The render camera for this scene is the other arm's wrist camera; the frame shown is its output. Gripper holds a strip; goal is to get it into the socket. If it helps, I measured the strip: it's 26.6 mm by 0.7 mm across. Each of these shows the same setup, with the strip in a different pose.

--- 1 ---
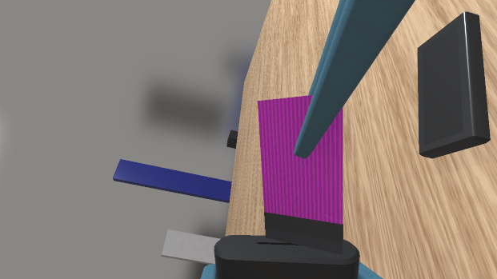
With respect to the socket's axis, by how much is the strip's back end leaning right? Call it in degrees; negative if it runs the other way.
-2

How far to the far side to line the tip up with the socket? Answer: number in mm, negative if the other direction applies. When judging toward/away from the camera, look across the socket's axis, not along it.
6

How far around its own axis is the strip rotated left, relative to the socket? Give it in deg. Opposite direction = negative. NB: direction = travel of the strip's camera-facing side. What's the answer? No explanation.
25

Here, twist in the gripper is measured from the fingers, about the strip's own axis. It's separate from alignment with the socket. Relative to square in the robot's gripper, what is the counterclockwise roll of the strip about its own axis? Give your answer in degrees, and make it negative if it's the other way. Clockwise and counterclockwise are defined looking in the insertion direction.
-25

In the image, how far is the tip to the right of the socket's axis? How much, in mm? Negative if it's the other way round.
2

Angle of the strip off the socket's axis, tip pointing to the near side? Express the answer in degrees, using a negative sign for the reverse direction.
7
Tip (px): (301, 245)
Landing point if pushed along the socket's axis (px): (301, 253)

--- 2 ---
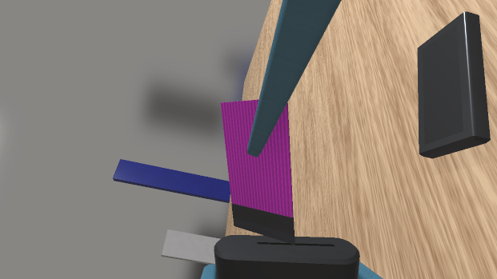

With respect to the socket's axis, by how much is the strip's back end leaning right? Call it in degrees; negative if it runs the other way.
-2

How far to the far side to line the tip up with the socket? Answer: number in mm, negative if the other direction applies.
-1

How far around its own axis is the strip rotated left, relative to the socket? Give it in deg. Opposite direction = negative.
31

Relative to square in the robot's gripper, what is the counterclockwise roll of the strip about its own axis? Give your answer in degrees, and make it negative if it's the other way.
-28

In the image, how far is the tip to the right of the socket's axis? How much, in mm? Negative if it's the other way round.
-12

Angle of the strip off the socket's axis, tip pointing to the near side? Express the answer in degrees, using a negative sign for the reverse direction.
3
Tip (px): (261, 234)
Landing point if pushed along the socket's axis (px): (262, 240)

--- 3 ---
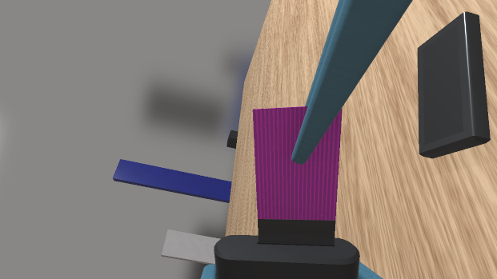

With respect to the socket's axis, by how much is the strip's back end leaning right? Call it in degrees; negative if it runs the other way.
0

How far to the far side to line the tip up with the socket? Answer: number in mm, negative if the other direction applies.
0

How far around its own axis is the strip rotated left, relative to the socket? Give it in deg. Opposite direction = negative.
0

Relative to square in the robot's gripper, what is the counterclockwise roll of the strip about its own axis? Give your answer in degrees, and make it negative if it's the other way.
0

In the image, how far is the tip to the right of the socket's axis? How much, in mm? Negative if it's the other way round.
0

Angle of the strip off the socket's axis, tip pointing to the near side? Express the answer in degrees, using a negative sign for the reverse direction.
0
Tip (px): (295, 243)
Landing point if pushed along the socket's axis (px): (295, 244)
